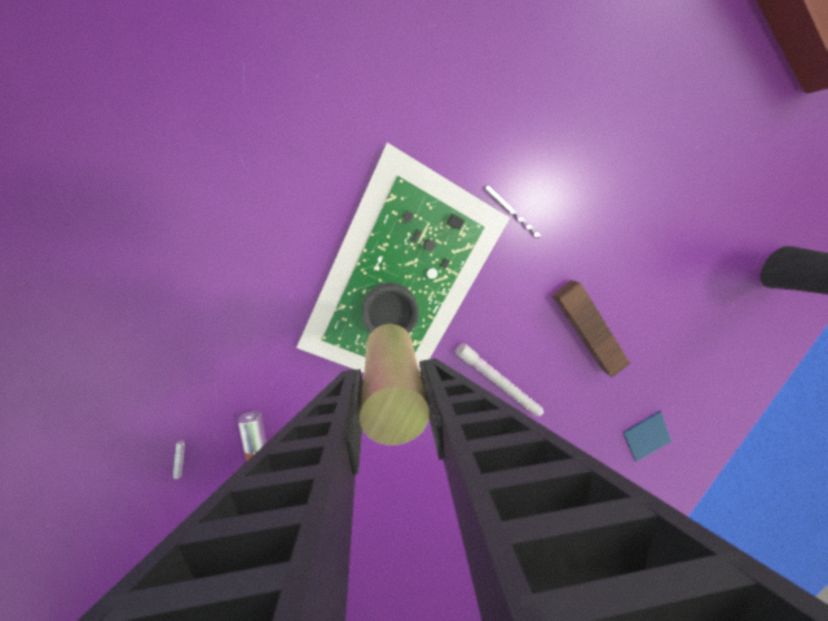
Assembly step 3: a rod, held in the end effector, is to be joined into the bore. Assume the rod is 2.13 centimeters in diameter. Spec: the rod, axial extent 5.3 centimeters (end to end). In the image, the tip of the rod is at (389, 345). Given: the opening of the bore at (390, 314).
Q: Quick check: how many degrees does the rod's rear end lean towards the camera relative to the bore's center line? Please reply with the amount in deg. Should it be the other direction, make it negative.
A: 1
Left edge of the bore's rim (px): (368, 318)
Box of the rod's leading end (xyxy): [366, 324, 411, 365]
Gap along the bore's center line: 39 mm
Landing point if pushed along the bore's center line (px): (385, 316)
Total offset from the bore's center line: 3 mm
